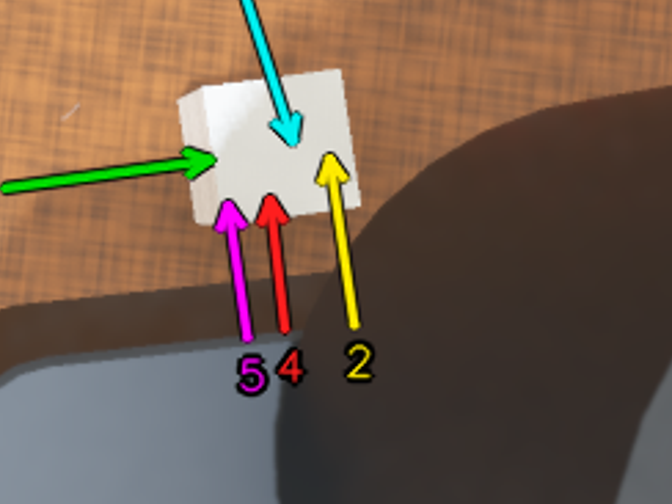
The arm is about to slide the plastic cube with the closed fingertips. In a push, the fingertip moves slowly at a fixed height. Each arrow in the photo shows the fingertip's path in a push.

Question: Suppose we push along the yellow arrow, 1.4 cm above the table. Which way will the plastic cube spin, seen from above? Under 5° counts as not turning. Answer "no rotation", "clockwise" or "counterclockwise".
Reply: counterclockwise
